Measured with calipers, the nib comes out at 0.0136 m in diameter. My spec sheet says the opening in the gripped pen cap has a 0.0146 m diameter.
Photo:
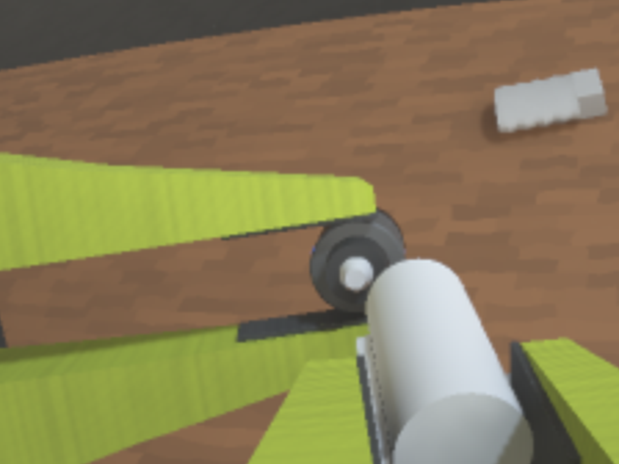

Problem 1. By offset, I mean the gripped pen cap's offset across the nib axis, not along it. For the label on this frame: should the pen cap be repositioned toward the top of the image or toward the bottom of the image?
Top
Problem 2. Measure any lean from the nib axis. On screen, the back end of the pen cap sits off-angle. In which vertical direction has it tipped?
Down
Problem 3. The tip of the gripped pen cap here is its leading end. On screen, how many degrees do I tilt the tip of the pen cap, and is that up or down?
9.7°, down
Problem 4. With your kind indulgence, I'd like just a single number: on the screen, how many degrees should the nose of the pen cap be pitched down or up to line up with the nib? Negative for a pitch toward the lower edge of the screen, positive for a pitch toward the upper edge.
-9.7°
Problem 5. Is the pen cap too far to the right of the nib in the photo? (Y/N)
Y
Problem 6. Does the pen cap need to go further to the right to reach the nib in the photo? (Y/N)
N
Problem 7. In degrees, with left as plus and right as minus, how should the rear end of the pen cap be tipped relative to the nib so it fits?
+5.3°
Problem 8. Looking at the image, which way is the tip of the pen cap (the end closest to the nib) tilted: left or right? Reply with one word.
left
